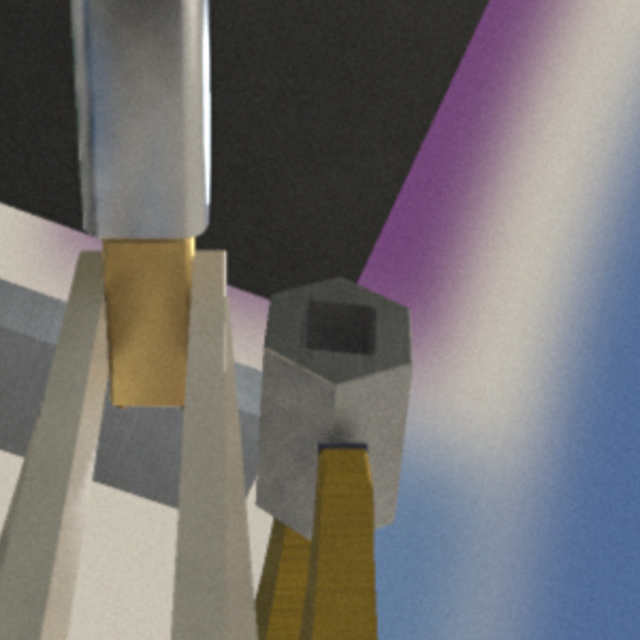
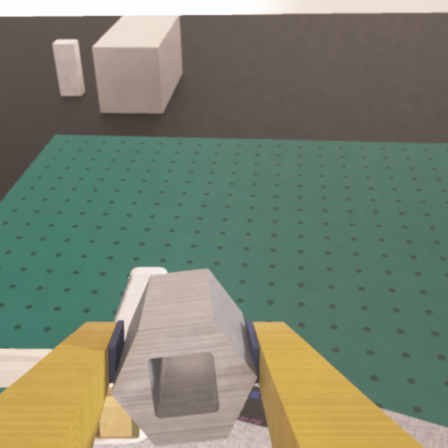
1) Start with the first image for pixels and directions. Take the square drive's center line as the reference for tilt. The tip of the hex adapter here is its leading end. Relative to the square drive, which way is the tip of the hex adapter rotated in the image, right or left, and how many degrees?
Right, 2 degrees
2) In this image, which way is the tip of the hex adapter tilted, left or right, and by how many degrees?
Right, 2 degrees
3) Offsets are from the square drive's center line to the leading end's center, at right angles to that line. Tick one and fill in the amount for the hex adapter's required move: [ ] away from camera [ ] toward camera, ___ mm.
Toward camera, 19.9 mm
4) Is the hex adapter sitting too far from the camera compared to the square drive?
Yes
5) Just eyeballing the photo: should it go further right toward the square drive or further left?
It should go further left.
